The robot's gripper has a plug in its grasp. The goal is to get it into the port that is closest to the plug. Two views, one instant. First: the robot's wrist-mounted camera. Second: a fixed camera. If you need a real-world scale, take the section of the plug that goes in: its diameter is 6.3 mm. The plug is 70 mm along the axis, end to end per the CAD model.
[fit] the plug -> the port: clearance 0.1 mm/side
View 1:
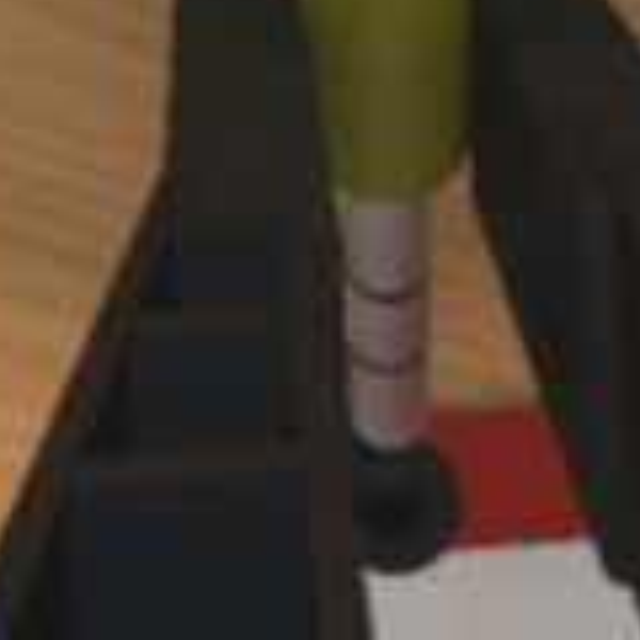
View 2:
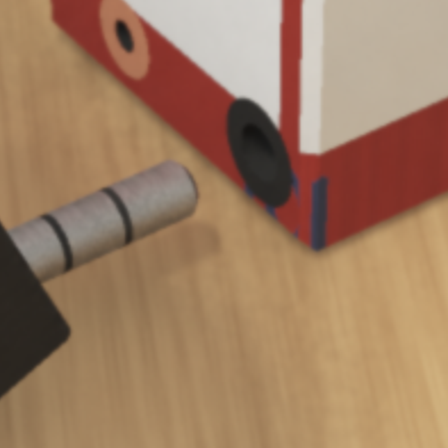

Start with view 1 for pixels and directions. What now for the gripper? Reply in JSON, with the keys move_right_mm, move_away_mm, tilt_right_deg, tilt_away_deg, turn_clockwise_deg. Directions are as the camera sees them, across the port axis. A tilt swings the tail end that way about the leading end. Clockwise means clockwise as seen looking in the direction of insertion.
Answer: {"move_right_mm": 0.0, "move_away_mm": 0.0, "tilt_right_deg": 0, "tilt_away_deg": 0, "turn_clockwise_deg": 0}

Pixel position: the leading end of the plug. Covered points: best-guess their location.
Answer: [389, 419]

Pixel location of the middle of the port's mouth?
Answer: [390, 500]

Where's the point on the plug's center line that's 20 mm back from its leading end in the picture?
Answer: [387, 235]

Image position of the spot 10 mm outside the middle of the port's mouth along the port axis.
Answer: [389, 414]

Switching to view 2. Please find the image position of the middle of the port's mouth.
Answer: [259, 152]

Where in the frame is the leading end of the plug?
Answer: [186, 184]

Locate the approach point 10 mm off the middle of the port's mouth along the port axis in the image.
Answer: [182, 186]

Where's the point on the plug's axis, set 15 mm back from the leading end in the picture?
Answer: [68, 237]

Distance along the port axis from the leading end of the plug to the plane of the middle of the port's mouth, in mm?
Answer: 9.5 mm

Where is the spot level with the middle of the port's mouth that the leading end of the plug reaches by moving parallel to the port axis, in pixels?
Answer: [259, 152]

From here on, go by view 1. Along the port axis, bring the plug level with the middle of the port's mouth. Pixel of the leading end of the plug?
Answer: [390, 500]
